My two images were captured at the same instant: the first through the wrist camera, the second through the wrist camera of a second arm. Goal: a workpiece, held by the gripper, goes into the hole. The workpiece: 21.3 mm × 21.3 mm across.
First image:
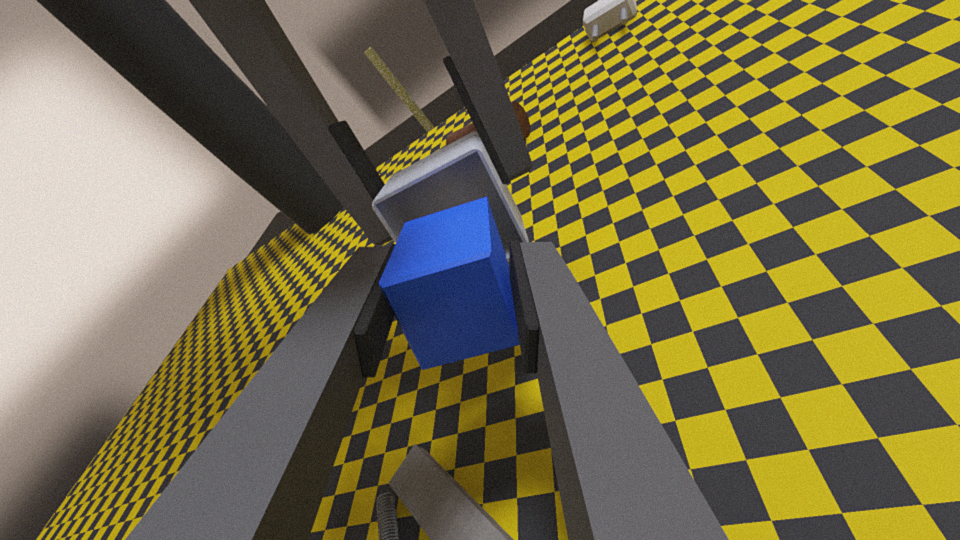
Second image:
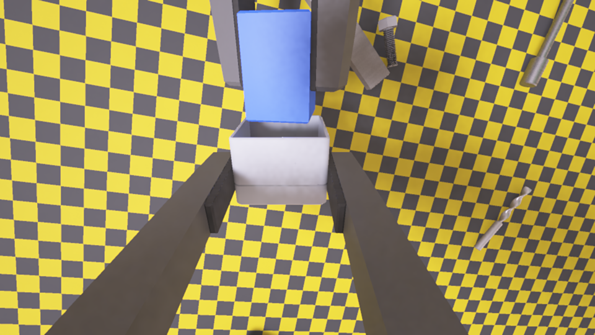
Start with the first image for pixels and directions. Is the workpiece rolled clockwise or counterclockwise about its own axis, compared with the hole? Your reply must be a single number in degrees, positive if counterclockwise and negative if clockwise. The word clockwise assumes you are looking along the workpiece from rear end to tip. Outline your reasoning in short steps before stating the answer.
Across its tip, its midline runs from [423, 257] to [496, 235]
Matched to the hole, that would run from [426, 262] to [494, 229]
So it's rolled about 9° clockwise
Final answer: -9
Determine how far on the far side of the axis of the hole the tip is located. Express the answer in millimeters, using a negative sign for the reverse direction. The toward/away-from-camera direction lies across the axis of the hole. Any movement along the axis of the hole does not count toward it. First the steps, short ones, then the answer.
The first image: tip at [459, 246], hole at [453, 227]
The second image: tip at [283, 115], hole at [281, 124]
Let g be the gap along the axis, d the offset away from the first image's camera, and s the offset to the right in the first image
s ≈ 2.2 mm
In the first image it looks 4.5 mm out along the axis: 0.37 g + 0.93 d - 0.03 s = 4.5
In the second image it looks 3.3 mm out along the axis: 0.97 g + 0.2 d + 0.16 s = 3.3
Solving: g = 2.2 mm, d = 4.0 mm
Final answer: 4.0
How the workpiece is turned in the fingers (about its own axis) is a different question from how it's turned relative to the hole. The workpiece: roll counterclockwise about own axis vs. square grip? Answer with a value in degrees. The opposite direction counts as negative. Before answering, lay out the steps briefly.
Across its tip, its midline runs from [423, 257] to [496, 235]
Square in the fingers, that would run from [421, 247] to [498, 245]
So it's rolled about 16° counterclockwise
Final answer: 16
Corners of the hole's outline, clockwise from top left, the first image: [375, 204], [477, 150], [526, 249], [433, 292]
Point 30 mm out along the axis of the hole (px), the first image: [445, 285]
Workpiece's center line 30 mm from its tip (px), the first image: [454, 310]
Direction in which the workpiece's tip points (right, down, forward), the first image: [-0.01, -0.46, 0.89]
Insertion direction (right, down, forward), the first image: [-0.01, -0.46, 0.89]
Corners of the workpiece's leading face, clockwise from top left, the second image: [248, 121], [265, 109], [313, 111], [306, 123]
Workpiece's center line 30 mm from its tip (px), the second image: [281, 23]
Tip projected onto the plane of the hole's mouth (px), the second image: [283, 121]
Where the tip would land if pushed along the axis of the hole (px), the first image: [460, 242]
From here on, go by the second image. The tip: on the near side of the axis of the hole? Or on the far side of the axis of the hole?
Far side
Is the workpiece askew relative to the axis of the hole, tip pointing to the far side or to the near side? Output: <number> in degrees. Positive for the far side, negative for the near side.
0
